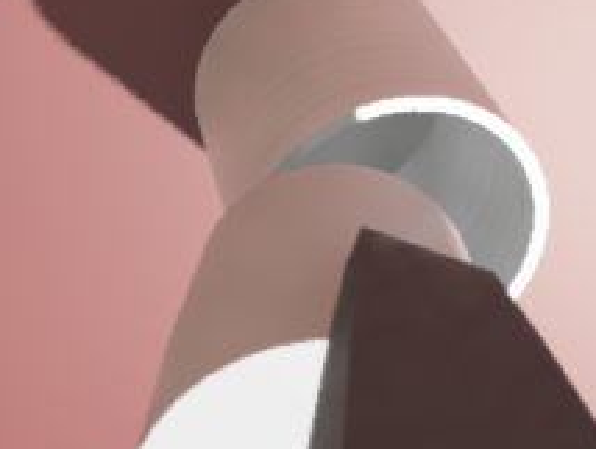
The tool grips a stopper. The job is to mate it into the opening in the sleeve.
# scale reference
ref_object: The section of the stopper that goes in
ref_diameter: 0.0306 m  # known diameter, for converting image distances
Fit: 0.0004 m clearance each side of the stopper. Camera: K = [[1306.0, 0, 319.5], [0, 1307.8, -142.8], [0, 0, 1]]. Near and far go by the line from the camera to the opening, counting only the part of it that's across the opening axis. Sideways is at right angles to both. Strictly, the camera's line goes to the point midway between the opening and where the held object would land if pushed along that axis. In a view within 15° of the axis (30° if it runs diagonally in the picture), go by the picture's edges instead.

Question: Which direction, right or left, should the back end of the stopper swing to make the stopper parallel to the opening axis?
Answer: Right
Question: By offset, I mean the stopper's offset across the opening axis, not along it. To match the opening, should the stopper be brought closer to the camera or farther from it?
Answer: Farther
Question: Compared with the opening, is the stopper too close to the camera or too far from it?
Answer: Too close
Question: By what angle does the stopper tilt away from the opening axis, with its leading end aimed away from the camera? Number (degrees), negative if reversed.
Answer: 9
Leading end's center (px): [334, 288]
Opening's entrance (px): [398, 239]
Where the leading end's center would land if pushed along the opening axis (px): [311, 230]
